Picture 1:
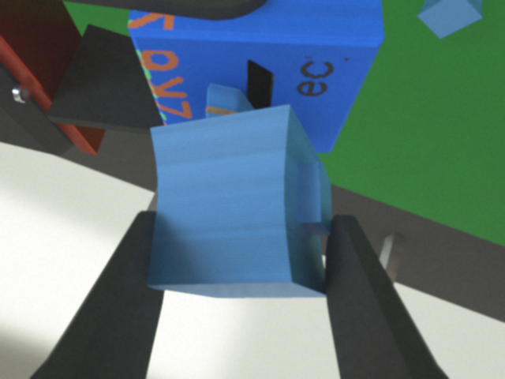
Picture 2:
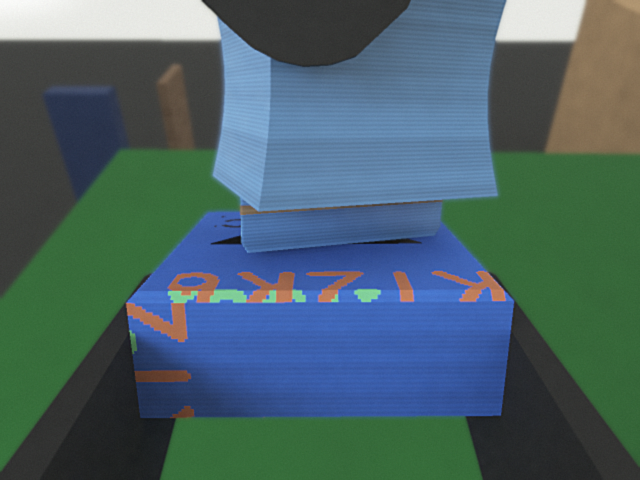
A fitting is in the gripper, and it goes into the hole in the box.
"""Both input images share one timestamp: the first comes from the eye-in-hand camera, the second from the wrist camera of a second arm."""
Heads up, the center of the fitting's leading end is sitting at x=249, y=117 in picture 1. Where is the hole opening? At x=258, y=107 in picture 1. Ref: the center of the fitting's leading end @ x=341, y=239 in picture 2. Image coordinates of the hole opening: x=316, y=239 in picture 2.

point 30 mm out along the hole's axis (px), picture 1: x=254, y=247
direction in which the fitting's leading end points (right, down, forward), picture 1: [0.02, -0.96, 0.30]
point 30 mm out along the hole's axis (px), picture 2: x=315, y=25
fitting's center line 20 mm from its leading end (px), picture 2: x=345, y=98
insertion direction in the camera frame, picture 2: [0.00, 0.95, 0.30]
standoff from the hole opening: 0.5 mm
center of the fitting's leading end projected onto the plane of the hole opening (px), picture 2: x=341, y=242
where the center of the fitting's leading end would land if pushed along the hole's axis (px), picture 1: x=249, y=115
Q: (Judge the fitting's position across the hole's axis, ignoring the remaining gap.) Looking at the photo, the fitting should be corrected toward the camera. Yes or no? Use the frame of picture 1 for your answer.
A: Yes
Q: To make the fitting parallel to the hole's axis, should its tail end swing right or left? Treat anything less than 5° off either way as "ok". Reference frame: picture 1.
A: ok
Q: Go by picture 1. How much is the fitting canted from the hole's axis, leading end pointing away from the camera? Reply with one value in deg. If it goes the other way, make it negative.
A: -1
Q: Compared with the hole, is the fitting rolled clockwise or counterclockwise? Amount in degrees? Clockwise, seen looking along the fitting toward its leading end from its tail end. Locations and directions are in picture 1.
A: counterclockwise, 21°
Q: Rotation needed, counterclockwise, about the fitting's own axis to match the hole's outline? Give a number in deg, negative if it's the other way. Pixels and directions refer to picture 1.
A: -21
